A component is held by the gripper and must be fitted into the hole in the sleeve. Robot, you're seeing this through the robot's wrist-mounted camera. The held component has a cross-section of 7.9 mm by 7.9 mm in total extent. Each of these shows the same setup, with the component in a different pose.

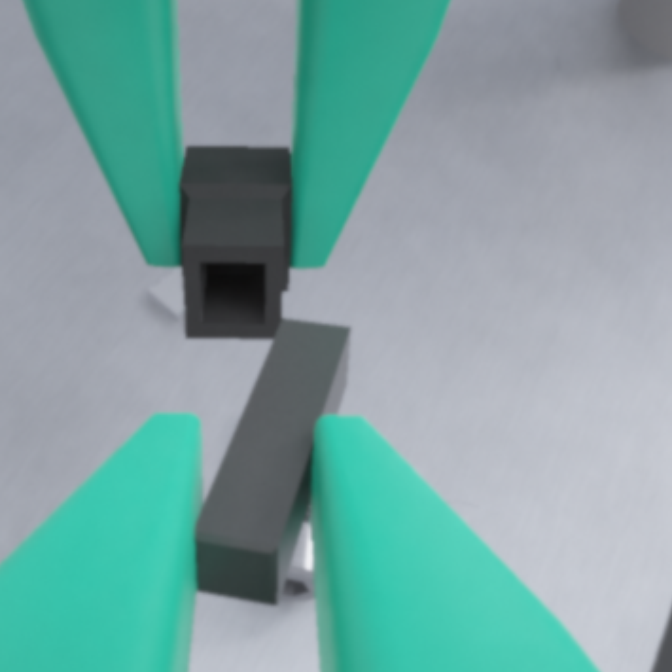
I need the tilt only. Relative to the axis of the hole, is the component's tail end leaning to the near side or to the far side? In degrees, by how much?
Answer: 6 degrees to the far side
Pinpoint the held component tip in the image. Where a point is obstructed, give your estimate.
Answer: (316, 349)

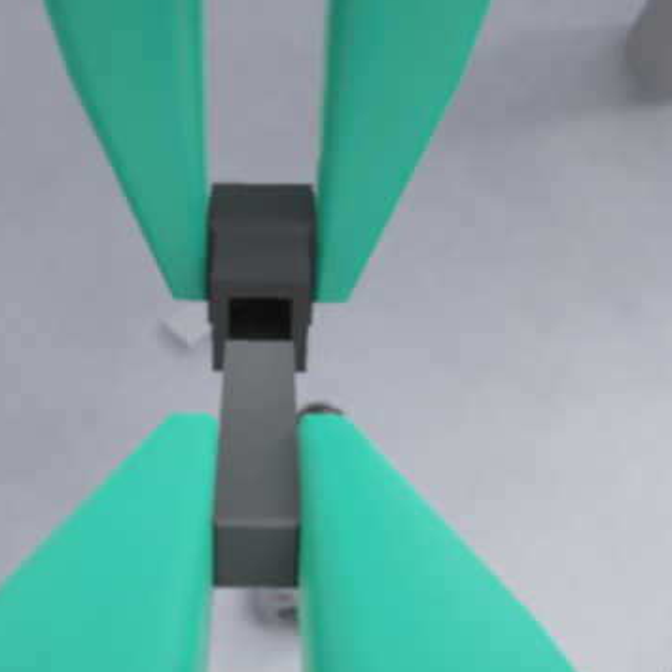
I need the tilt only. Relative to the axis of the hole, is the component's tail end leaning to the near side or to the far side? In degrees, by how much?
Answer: 0 degrees
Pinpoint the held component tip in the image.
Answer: (259, 370)

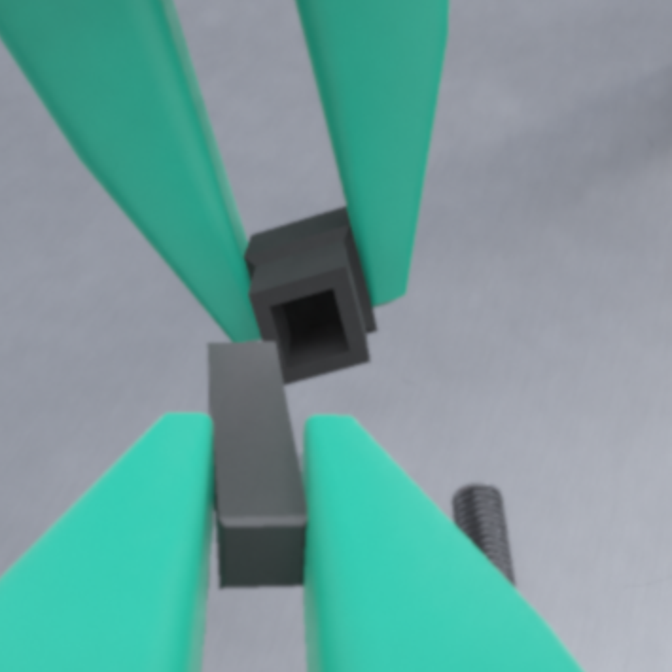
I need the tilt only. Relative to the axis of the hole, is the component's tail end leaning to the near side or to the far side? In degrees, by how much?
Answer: 8 degrees to the far side
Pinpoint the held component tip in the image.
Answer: (240, 371)

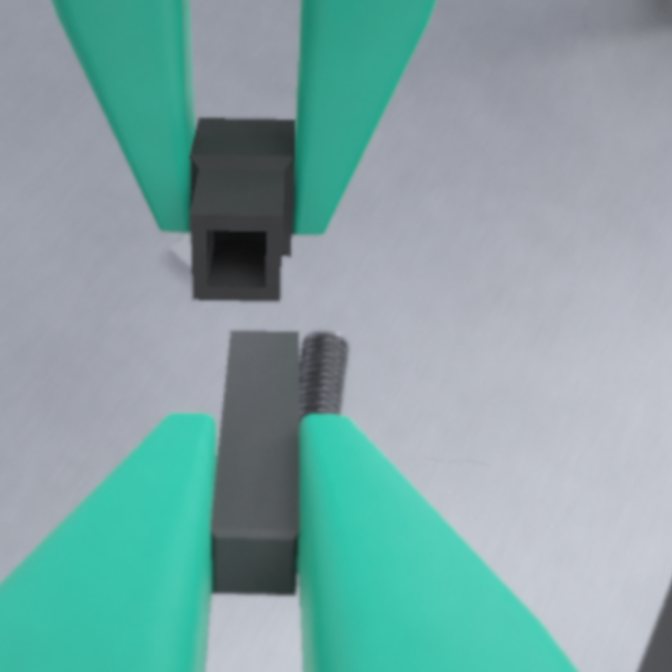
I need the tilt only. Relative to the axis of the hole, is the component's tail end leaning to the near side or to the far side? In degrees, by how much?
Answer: 0 degrees
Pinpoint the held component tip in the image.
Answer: (264, 358)

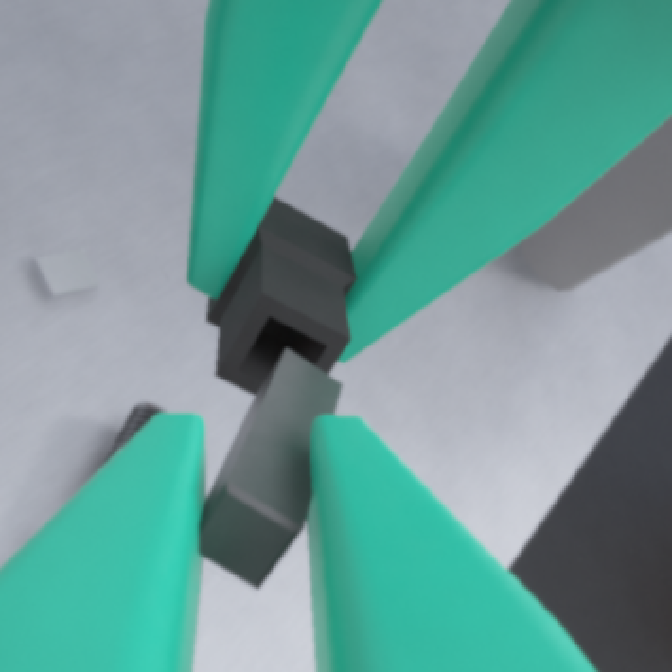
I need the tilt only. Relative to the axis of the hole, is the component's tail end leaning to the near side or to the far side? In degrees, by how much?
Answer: 7 degrees to the near side
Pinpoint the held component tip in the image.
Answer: (297, 390)
